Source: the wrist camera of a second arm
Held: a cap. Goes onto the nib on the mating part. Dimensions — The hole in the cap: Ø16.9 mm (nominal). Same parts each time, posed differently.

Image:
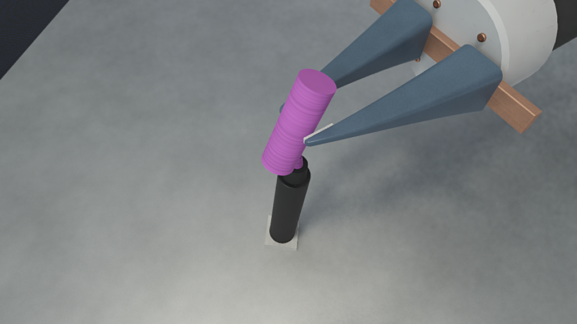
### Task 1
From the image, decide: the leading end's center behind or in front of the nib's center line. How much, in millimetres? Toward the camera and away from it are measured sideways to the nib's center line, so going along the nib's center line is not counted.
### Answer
in front, 12 mm
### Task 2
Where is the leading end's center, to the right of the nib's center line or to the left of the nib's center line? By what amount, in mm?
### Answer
left, 11 mm
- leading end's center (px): [277, 162]
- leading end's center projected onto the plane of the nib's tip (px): [276, 168]

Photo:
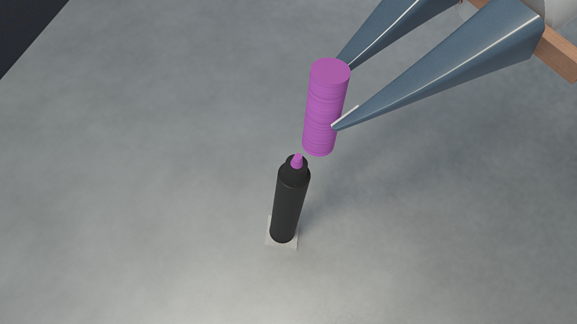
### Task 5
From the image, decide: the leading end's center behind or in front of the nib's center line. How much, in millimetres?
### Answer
behind, 10 mm
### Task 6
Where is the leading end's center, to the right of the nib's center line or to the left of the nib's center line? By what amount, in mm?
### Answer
right, 10 mm
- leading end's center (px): [317, 144]
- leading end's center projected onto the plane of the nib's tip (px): [317, 146]

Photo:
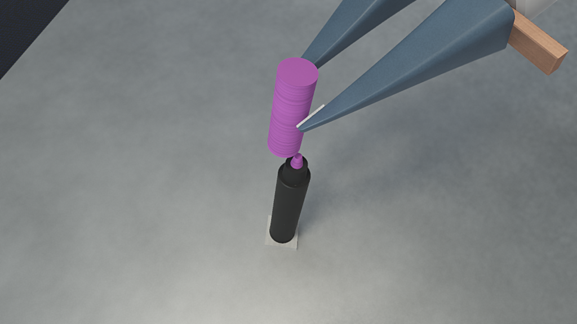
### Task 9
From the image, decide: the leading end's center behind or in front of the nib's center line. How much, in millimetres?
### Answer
behind, 2 mm
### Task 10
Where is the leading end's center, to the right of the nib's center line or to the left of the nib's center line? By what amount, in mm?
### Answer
left, 10 mm
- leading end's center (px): [283, 144]
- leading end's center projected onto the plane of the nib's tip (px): [283, 149]

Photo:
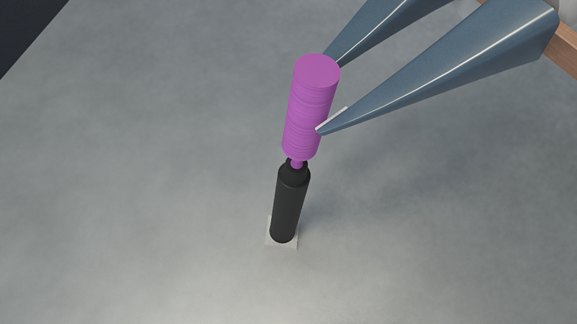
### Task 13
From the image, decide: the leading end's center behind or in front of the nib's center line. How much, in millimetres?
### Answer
in front, 8 mm
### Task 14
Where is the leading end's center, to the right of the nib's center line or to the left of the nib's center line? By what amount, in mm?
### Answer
left, 1 mm
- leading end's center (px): [299, 146]
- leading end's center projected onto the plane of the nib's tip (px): [295, 167]

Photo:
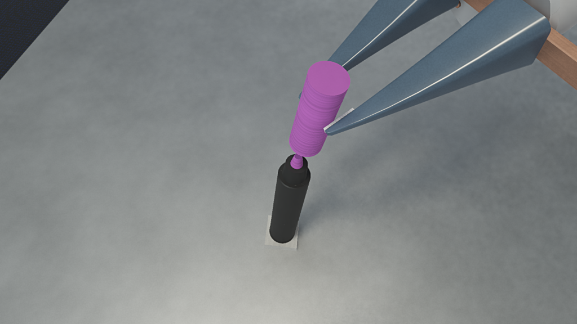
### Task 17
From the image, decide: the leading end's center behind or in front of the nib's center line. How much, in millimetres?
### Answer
behind, 2 mm
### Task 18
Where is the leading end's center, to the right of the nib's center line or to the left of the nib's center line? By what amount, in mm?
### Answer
right, 3 mm
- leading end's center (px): [305, 142]
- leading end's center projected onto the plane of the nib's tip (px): [303, 154]
